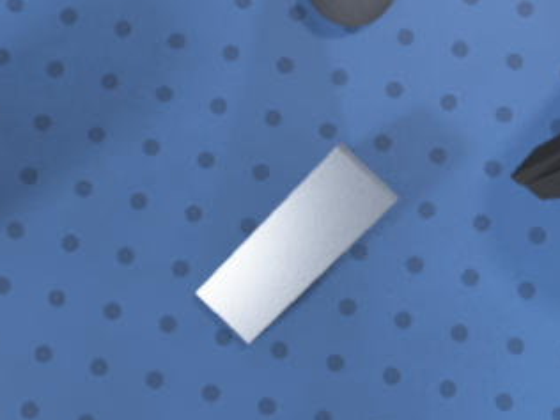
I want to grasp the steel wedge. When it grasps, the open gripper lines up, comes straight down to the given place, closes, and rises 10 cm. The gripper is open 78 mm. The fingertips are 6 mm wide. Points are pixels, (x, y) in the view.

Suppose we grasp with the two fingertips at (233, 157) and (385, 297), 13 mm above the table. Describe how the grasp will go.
It's held firmly, and lifts cleanly.
